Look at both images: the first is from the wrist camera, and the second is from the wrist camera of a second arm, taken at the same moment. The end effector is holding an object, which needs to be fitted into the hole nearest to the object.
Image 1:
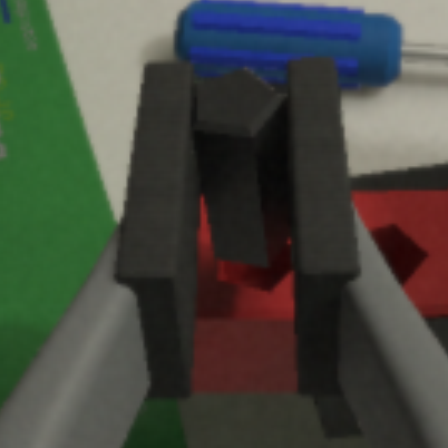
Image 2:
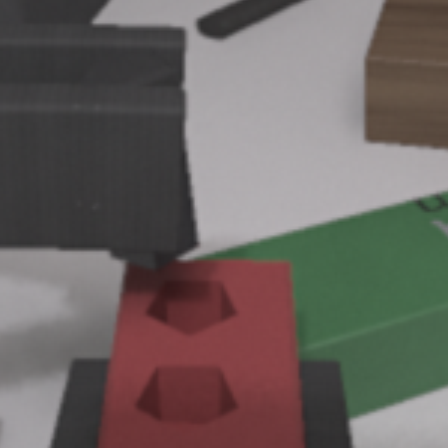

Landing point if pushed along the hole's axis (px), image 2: (158, 303)
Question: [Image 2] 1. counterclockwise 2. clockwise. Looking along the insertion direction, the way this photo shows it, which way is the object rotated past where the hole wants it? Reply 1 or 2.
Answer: 1
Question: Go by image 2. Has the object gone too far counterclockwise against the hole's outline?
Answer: Yes
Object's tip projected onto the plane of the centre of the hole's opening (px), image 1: (255, 282)
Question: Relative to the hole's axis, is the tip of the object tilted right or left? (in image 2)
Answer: Right
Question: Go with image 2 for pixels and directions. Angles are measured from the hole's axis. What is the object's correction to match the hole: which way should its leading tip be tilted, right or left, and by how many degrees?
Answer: Left, 5.0 degrees
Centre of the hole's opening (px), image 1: (257, 258)
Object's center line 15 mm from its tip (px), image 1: (241, 167)
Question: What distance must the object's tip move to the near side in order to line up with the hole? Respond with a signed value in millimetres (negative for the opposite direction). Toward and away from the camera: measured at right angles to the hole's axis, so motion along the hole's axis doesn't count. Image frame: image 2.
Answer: 0.5
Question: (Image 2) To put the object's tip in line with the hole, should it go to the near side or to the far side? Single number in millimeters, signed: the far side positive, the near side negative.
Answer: -0.5
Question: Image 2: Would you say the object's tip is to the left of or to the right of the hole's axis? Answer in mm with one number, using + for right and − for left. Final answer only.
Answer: -4.8
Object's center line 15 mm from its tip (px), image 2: (140, 154)
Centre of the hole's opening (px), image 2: (191, 304)
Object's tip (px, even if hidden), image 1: (251, 237)
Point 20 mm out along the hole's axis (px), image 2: (187, 187)
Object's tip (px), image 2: (155, 248)
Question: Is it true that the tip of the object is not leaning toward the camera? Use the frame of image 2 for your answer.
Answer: No
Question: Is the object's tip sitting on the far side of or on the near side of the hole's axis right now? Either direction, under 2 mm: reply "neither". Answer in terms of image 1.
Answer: Near side
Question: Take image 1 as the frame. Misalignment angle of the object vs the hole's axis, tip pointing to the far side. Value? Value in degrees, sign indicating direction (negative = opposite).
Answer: 5.0
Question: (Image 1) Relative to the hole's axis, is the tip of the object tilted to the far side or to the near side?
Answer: Far side
